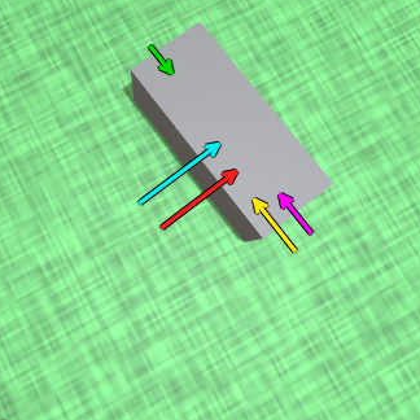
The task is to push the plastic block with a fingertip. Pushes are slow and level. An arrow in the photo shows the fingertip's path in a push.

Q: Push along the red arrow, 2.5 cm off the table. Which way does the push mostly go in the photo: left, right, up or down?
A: right

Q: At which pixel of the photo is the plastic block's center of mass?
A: (223, 137)

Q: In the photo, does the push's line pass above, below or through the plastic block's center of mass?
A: Below it

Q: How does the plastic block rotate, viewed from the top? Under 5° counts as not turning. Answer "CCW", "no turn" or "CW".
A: CCW
